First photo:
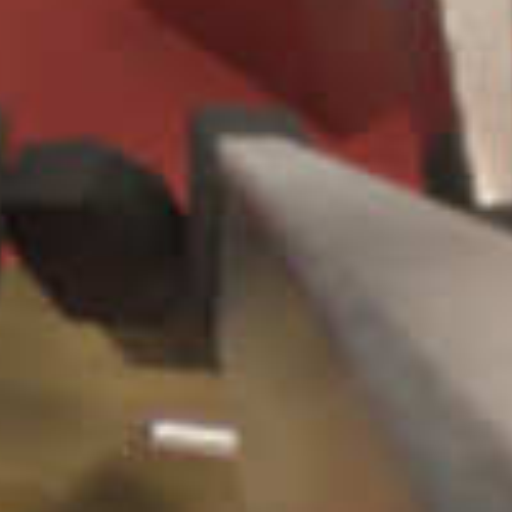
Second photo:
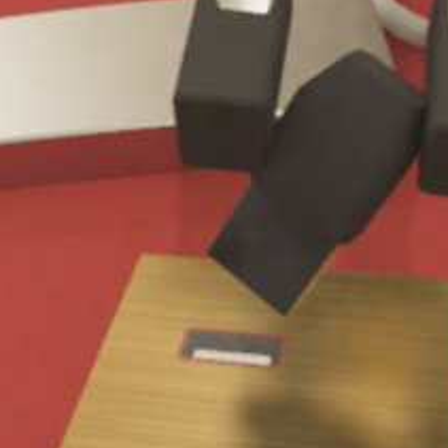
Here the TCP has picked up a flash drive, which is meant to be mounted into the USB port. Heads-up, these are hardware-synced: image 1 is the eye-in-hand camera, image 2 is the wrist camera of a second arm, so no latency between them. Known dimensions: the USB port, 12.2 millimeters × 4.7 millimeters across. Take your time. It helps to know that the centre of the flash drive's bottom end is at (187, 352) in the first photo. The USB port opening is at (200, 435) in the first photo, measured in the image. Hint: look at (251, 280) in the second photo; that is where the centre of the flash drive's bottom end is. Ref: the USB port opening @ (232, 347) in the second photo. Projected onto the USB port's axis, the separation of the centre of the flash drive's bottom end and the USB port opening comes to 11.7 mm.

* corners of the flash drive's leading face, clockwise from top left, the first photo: (141, 330), (248, 335), (236, 375), (128, 368)
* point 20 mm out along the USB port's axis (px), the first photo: (235, 294)
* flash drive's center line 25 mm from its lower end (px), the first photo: (76, 202)
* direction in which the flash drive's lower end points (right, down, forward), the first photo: [0.37, 0.67, 0.64]
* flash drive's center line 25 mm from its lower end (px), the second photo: (367, 110)
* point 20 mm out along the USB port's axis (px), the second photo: (217, 222)
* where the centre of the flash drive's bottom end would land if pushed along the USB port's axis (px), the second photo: (258, 350)
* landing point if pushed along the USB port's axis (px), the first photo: (169, 431)
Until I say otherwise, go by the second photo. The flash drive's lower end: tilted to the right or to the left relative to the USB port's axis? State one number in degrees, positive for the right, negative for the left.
-34
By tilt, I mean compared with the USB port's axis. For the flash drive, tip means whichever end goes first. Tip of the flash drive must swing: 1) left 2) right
2
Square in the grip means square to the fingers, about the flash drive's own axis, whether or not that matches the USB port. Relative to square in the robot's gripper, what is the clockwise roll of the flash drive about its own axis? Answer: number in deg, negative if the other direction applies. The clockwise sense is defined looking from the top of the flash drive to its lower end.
20
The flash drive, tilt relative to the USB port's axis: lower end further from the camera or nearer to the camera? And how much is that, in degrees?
nearer, 5°
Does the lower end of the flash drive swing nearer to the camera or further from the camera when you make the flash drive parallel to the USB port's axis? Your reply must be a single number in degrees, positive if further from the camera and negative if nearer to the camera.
5
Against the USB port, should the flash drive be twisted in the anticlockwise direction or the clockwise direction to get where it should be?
anticlockwise
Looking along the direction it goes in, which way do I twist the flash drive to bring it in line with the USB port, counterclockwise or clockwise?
Twist it 18° counterclockwise.
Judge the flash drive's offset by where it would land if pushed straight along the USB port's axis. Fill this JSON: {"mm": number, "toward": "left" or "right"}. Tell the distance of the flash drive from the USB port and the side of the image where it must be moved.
{"mm": 3, "toward": "left"}
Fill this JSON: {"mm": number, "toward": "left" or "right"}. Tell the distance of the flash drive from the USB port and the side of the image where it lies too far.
{"mm": 3, "toward": "right"}
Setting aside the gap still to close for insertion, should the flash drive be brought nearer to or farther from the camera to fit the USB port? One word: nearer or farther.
farther
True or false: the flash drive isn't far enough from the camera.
True
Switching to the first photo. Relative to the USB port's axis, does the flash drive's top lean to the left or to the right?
left
